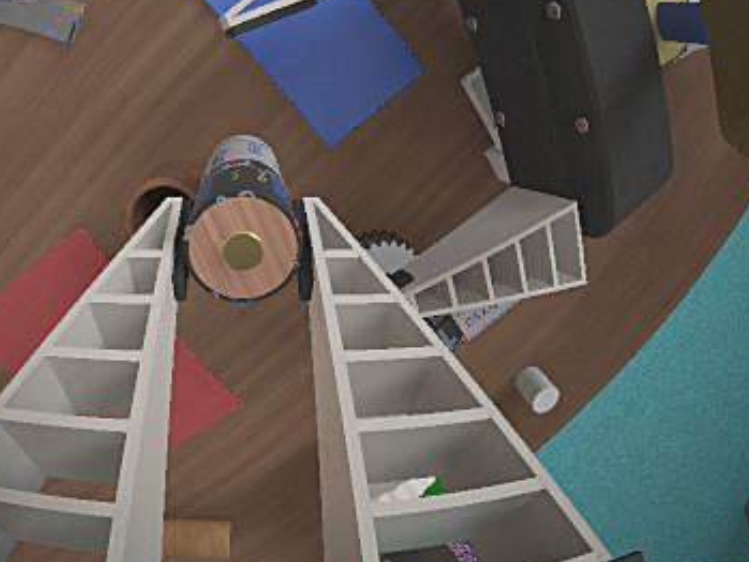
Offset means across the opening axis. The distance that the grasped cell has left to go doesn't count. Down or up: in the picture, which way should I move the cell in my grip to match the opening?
down
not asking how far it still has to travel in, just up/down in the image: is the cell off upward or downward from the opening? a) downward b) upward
b
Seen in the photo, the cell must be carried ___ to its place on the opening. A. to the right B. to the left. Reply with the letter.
B
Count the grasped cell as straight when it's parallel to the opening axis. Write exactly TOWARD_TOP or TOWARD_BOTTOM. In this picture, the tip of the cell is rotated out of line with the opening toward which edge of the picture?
TOWARD_TOP
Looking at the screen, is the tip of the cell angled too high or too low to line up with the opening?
Too high
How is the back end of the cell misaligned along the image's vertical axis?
Tilted down
